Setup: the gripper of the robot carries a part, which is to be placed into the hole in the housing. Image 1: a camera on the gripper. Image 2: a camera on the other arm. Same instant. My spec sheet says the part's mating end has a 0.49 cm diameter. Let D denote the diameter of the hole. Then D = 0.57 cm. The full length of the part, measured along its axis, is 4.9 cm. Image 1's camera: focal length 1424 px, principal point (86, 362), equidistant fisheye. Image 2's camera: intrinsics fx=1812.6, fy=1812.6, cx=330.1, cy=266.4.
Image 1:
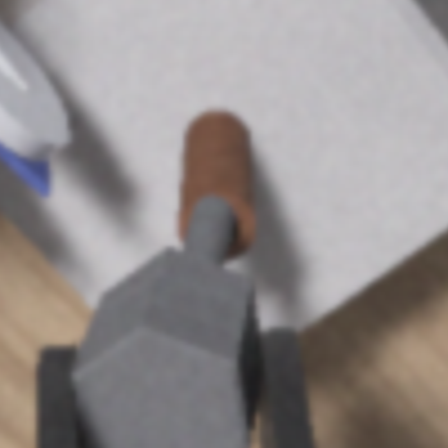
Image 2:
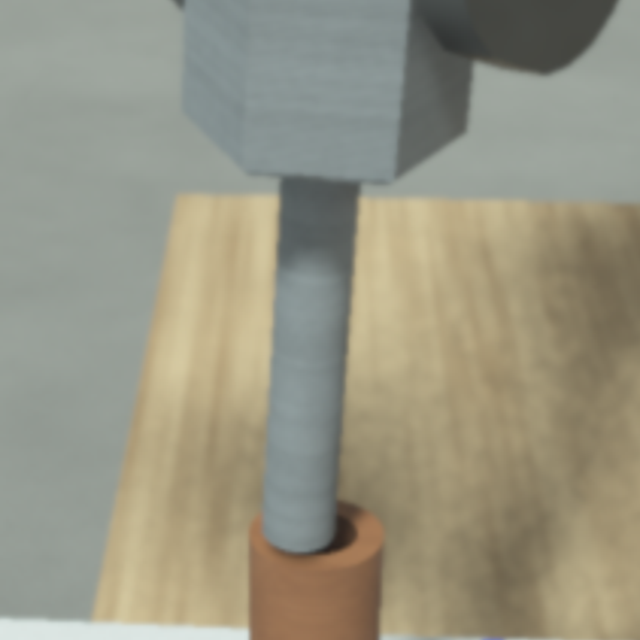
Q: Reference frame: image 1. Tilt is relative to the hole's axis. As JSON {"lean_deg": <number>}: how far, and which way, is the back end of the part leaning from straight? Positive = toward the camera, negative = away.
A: {"lean_deg": 2}
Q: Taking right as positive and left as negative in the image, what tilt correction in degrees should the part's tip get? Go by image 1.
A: -5°
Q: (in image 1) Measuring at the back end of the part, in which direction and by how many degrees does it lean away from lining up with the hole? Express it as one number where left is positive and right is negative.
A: +5°
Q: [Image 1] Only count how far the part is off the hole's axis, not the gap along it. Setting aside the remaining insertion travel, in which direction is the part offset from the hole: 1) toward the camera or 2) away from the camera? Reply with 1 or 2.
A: 1
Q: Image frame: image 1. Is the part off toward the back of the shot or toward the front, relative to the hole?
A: Toward the front
